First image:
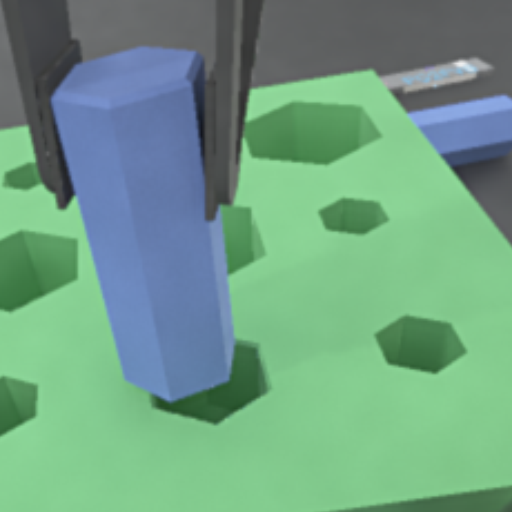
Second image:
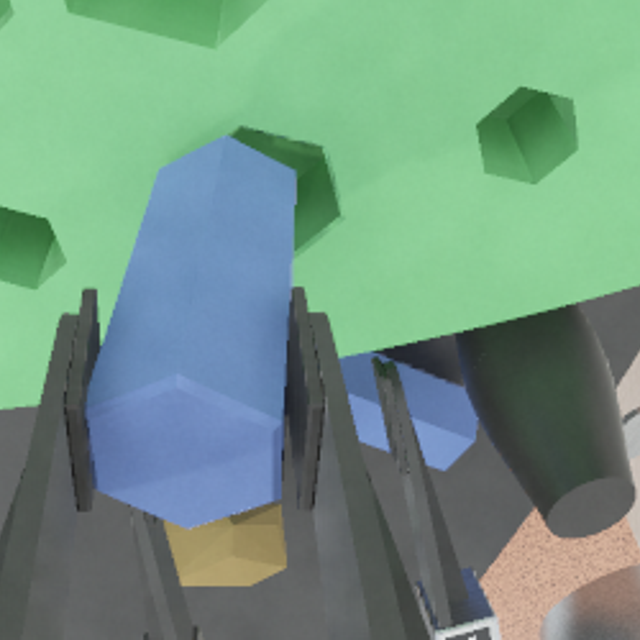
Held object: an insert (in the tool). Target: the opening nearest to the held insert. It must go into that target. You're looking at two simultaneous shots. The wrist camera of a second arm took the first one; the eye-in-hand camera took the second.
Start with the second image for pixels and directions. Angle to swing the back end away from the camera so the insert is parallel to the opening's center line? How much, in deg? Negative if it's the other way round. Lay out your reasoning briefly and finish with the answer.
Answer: If it were straight, the insert would be seen about 33° from end-on
It's seen about 30° from end-on
Its back end leans 33 - 30 = 3° nearer to the camera, so its leading end points further from the camera
Answer: 3
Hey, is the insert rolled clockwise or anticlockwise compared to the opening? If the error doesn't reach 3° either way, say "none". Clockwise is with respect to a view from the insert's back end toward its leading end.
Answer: clockwise
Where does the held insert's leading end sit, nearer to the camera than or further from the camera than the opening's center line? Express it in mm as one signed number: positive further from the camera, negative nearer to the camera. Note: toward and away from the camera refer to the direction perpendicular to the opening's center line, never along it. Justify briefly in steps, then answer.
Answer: The second image: leading end at (228, 201), opening at (262, 199)
The first image: leading end at (181, 363), opening at (207, 374)
Let g be the gap along the axis, d the offset away from the second image's camera, and s the offset to the right in the second image
s ≈ -7.0 mm
In the second image it looks 0.5 mm out along the axis: 0.54 g + 0.84 d + 0.03 s = 0.5
In the first image it looks 3.7 mm out along the axis: 0.72 g - 0.67 d - 0.19 s = 3.7
Solving: g = 2.6 mm, d = -0.8 mm
Answer: -0.8
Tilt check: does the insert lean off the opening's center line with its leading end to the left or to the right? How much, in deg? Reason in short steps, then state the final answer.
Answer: Leading end at (228, 201)
50 mm back along its center line: (200, 358)
If it were straight, that would be at (213, 370)
The difference has a component of 12.6 px to the left
At about 6.39 px/mm, that's 12.6 / 6.39 = 2.0 mm
Its back end leans asin(2.0 / 50) = 2° that way, so its leading end points to the right
Answer: right, 2°
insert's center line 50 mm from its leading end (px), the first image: (148, 186)
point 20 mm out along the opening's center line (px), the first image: (200, 315)
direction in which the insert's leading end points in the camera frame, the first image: [0.15, 0.72, 0.67]
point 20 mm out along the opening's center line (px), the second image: (260, 257)
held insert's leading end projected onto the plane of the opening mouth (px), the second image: (228, 194)
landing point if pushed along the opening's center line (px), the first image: (182, 370)
